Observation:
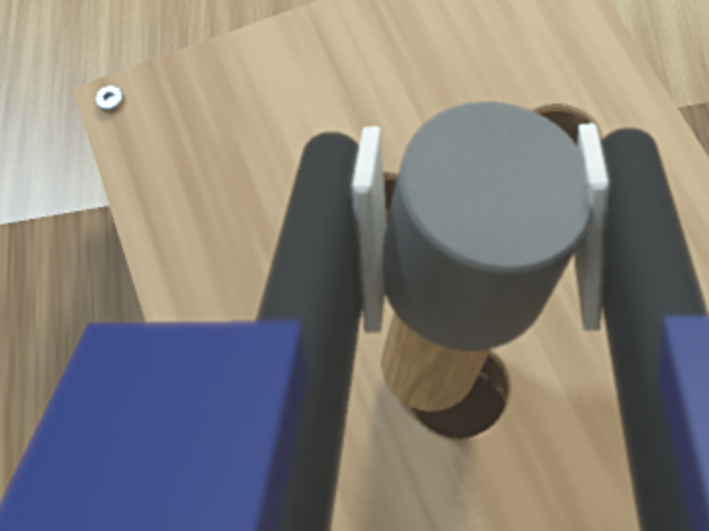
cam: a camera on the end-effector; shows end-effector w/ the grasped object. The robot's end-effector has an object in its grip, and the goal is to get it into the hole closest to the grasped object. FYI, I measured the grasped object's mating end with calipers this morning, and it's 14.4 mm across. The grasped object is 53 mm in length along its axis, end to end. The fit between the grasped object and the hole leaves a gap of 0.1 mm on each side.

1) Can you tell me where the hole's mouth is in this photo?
(459, 389)
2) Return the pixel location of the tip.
(429, 364)
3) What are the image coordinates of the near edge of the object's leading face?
(435, 410)
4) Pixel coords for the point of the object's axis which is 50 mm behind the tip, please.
(494, 195)
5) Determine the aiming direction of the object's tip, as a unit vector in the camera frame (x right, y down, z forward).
[-0.17, 0.53, 0.83]
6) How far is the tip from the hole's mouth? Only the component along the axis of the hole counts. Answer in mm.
2 mm
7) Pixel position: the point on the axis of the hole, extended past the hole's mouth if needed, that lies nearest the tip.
(459, 384)
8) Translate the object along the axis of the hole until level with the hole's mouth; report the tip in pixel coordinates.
(430, 369)
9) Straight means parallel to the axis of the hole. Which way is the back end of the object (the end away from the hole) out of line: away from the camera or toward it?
Away from the camera
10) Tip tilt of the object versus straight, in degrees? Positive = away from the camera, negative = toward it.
-2°
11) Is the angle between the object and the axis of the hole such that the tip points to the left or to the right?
Left
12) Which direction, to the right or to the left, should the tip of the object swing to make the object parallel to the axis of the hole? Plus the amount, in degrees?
Right, 12°
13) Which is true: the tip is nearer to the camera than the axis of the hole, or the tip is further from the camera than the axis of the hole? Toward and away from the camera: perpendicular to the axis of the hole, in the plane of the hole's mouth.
Further
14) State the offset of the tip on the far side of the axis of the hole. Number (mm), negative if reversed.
4
